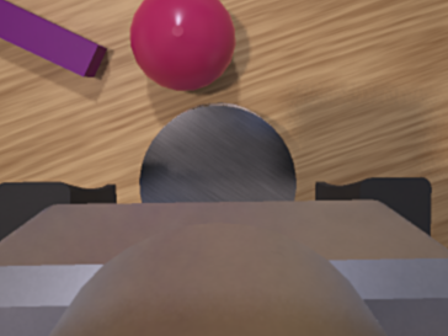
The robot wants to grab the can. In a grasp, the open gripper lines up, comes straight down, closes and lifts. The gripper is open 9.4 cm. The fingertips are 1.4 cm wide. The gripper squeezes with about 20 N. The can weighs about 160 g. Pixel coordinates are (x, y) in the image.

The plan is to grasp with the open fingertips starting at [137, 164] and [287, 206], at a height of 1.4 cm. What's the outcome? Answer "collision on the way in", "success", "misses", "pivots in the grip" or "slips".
success
